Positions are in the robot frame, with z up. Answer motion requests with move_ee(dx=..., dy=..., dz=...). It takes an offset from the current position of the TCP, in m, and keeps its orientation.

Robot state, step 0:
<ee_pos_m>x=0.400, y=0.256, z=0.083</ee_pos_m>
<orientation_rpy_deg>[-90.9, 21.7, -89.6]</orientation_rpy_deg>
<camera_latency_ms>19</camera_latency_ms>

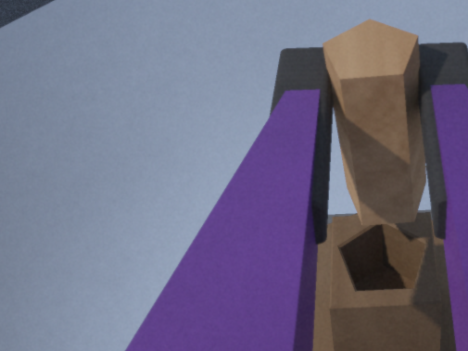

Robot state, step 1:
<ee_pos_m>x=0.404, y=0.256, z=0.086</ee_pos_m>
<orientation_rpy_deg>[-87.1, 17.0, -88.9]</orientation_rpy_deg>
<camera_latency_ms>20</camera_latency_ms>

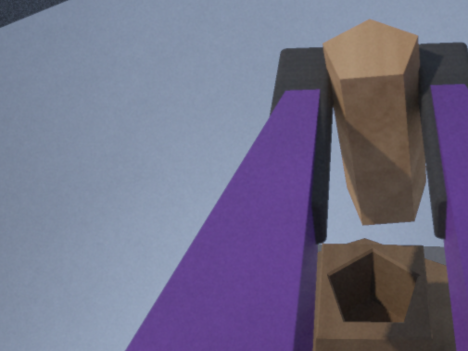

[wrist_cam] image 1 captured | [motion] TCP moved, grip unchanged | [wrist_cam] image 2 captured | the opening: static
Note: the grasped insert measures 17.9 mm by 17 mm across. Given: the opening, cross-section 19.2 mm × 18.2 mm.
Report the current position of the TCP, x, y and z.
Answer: x=0.404, y=0.256, z=0.086
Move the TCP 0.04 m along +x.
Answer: move_ee(dx=0.040, dy=0.000, dz=0.000)
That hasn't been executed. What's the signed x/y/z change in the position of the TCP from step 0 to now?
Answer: x=0.004, y=0.000, z=0.003
